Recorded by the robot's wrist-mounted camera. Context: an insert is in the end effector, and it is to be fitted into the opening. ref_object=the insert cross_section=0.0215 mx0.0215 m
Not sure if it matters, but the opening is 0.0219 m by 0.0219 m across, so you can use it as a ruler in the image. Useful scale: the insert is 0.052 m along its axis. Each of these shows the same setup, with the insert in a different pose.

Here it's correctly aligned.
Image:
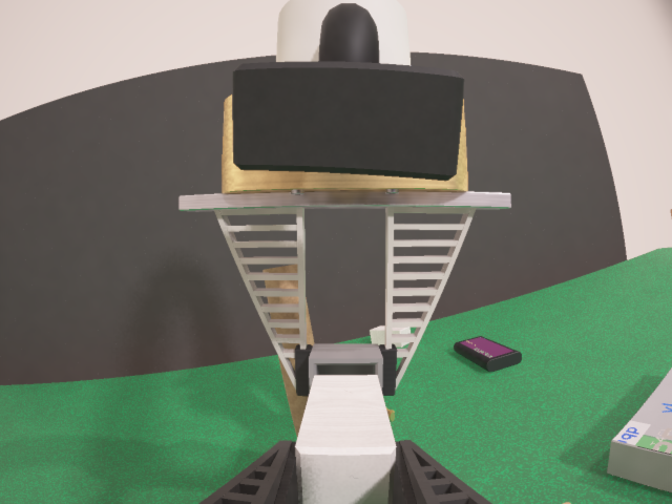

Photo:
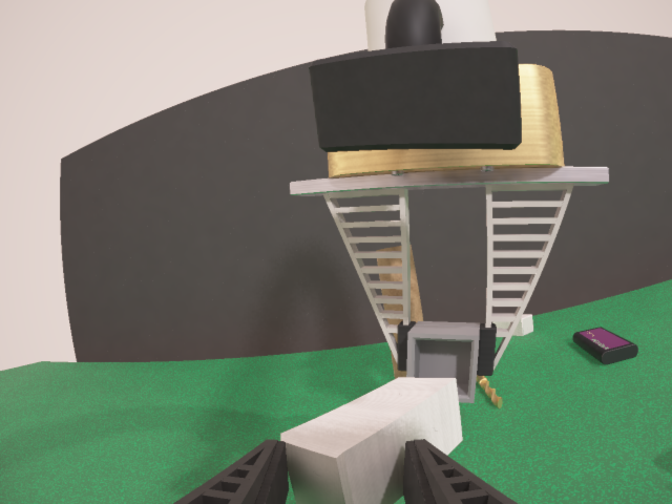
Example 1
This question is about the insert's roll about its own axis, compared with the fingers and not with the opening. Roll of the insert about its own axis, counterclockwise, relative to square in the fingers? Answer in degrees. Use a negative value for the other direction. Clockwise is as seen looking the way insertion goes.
13
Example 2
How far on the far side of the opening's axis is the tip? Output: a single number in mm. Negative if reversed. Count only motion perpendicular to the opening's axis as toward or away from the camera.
5.2
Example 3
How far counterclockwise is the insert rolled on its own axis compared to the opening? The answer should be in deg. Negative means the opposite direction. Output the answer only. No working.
11
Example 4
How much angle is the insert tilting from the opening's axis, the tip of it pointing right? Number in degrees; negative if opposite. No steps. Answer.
20

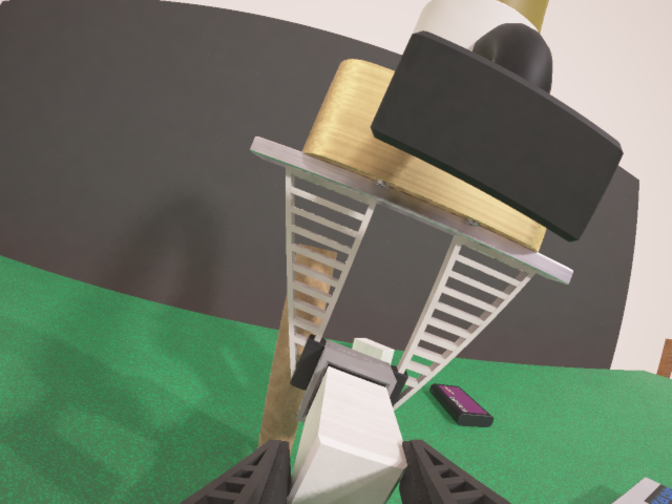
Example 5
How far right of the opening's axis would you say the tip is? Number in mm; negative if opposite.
0.1
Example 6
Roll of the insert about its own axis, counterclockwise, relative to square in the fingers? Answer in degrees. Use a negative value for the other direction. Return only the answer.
-22
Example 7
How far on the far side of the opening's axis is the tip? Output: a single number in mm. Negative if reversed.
0.1
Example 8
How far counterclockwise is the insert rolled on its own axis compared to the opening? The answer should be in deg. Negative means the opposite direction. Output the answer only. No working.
0
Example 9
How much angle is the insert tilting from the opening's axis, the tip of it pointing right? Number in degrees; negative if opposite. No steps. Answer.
0

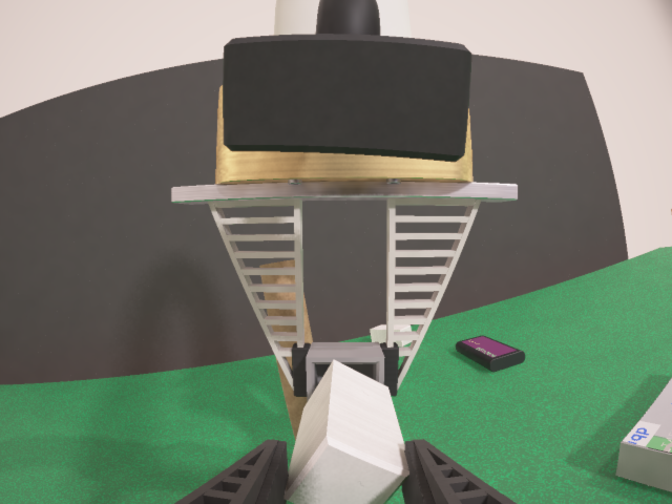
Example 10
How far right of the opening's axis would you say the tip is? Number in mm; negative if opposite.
0.1
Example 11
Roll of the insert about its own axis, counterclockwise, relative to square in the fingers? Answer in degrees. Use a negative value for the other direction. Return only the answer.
-30
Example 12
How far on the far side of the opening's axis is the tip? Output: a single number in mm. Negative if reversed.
0.2
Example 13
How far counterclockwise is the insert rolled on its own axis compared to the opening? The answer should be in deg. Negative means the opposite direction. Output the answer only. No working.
-30
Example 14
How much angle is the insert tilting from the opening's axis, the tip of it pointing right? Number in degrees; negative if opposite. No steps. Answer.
0

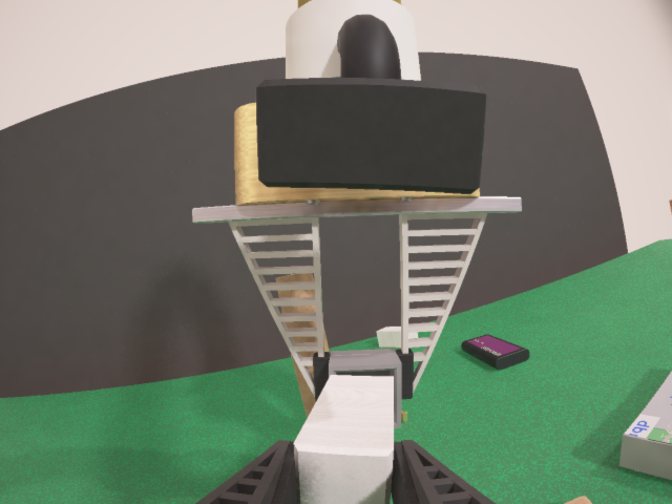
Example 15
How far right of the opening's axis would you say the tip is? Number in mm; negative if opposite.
-1.6
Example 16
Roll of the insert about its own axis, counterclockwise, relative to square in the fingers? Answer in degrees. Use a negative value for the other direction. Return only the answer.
0
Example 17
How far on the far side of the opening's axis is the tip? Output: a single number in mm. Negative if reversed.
-3.1
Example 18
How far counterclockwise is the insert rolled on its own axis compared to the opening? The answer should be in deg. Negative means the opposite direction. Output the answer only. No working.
-2
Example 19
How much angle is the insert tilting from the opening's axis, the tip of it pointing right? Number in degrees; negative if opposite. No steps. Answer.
7

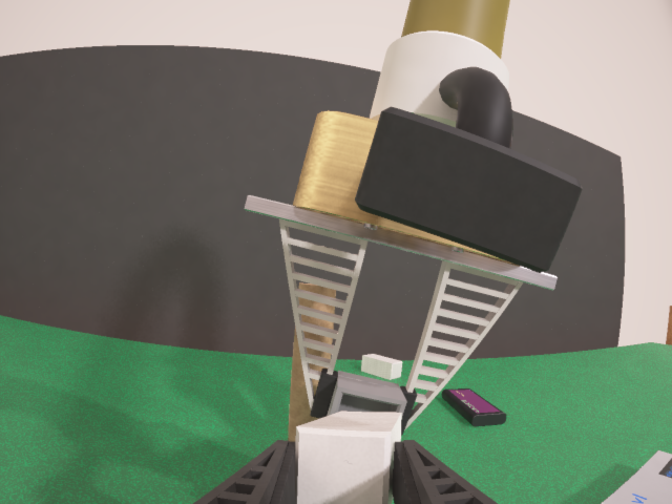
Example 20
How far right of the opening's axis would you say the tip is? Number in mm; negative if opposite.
1.9
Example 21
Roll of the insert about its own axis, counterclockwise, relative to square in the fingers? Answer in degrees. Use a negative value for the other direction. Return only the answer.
-2
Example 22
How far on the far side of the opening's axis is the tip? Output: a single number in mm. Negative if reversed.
0.6
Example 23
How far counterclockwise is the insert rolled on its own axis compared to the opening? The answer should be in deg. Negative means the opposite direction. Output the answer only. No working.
15
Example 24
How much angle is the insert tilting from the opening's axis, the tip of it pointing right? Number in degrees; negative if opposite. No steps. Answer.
9

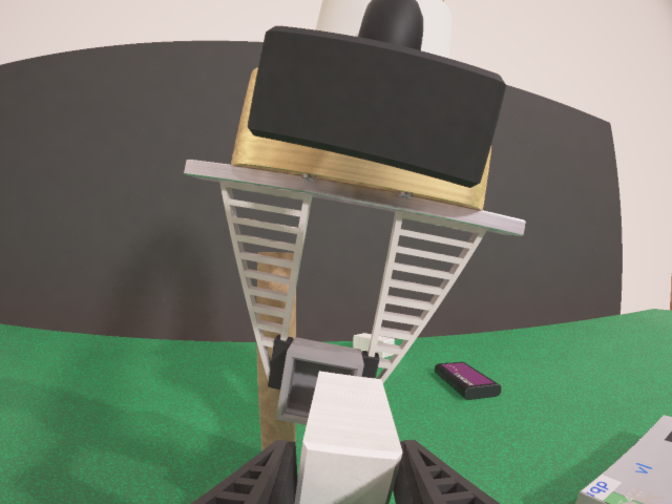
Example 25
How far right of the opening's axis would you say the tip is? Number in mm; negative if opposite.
9.8
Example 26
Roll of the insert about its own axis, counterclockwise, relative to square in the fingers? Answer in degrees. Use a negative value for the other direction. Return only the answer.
-8
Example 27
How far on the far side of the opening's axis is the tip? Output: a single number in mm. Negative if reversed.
1.5
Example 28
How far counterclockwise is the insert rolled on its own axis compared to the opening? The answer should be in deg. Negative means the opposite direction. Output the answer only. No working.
2
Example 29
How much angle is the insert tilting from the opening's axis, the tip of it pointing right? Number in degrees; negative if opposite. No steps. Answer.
0

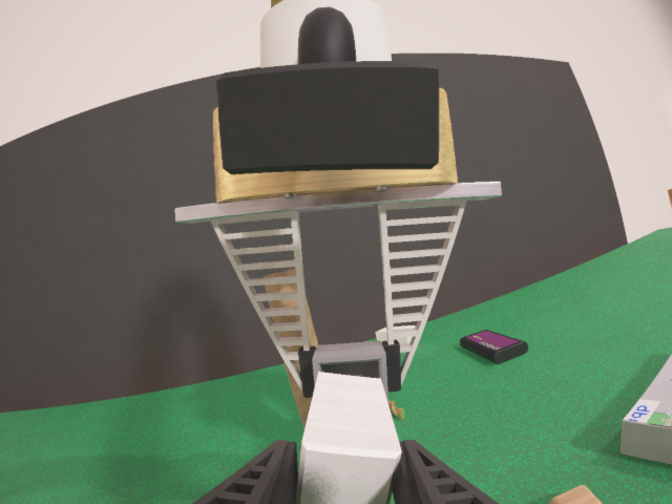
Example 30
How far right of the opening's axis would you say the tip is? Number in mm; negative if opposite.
-2.1
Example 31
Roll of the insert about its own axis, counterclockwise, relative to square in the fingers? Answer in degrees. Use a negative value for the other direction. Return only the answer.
-7
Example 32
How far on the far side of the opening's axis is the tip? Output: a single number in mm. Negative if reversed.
0.7
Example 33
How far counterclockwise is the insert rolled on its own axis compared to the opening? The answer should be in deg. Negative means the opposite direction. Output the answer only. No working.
-11
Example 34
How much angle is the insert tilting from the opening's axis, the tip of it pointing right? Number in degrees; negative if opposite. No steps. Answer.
0
